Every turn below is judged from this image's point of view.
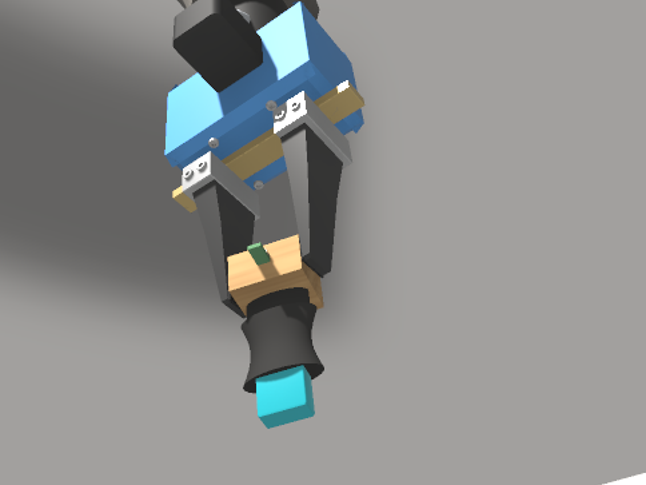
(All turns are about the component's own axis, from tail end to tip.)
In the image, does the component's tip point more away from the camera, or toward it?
Toward

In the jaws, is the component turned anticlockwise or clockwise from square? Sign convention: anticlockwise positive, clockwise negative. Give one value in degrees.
-16
